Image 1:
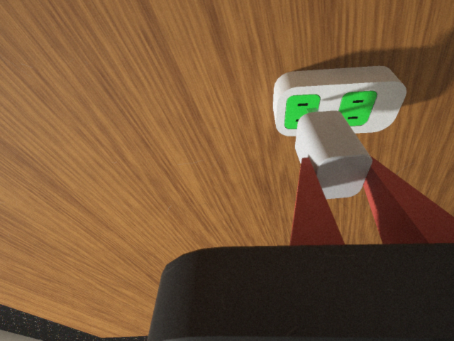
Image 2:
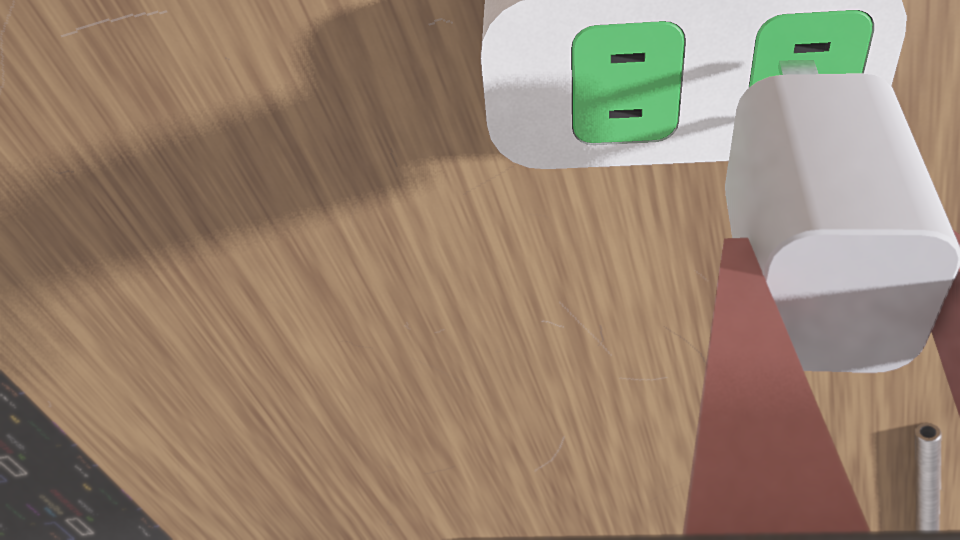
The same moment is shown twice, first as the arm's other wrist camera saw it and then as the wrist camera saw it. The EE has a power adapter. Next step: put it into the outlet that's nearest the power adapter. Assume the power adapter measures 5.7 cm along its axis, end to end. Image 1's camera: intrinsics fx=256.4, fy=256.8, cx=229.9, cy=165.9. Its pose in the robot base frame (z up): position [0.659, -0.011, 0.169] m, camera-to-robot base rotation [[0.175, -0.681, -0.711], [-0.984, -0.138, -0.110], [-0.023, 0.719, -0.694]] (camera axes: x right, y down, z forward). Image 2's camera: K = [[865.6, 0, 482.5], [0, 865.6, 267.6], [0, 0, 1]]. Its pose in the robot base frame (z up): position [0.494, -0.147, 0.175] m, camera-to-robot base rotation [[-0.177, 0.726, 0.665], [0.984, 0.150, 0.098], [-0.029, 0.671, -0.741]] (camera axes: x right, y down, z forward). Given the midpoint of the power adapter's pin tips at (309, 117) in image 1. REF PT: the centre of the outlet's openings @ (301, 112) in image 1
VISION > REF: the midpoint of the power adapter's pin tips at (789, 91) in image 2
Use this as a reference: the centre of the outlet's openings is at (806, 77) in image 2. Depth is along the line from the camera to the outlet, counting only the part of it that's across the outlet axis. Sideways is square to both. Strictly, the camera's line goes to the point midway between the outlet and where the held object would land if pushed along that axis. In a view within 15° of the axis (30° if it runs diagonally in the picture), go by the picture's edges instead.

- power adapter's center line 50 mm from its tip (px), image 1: (335, 169)
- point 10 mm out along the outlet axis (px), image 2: (819, 103)
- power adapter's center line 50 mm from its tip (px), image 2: (839, 274)
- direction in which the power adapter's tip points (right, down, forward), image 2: [0.10, -0.70, 0.70]
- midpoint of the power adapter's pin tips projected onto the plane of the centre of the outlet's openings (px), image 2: (783, 77)
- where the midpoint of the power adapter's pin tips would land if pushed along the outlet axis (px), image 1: (308, 112)

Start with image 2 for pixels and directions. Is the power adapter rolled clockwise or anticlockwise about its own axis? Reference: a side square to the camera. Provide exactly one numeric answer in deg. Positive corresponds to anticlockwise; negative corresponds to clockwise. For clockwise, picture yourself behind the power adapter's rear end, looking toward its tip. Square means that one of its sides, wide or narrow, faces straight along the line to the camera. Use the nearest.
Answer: -21

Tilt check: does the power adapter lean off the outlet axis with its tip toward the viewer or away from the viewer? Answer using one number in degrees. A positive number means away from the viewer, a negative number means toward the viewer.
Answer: 0

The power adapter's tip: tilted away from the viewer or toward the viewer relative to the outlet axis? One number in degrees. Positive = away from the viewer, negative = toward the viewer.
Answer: 0

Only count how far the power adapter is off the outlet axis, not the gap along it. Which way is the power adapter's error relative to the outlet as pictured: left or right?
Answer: Left

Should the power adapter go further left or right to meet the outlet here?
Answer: right

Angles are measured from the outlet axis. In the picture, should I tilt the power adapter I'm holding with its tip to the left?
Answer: Yes

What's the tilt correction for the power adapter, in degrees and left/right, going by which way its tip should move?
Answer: 5° left

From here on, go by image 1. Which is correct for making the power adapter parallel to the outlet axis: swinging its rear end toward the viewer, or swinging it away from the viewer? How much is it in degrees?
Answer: away, 1°
